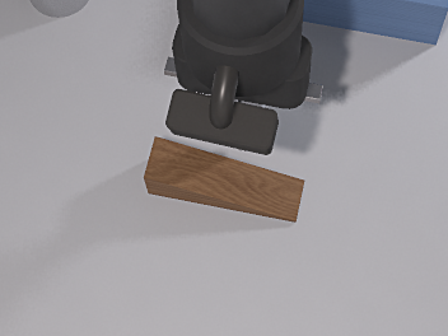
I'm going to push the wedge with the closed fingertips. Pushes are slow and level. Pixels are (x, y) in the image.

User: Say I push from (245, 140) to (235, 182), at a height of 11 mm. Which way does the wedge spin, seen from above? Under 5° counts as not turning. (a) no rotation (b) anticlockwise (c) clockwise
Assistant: c
